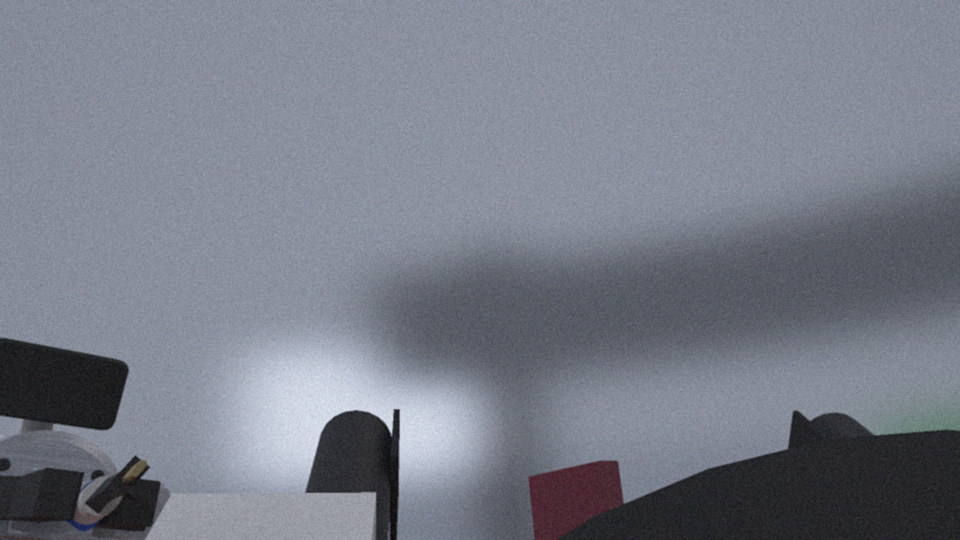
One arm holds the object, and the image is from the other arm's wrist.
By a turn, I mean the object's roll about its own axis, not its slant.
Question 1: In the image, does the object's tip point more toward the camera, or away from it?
toward
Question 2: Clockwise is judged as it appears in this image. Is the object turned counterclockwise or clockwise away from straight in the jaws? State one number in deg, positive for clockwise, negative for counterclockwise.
31.5
